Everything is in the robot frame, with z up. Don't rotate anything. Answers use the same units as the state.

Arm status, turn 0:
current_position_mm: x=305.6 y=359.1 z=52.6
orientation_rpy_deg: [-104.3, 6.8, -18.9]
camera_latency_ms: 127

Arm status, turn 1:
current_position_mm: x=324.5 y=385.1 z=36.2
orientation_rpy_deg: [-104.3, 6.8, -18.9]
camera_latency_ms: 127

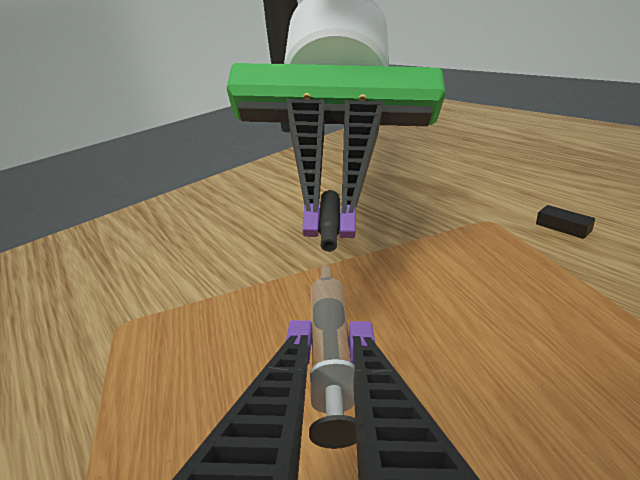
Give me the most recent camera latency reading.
127 ms

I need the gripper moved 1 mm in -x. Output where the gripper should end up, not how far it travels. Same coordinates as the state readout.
x=323.5 y=385.1 z=36.2
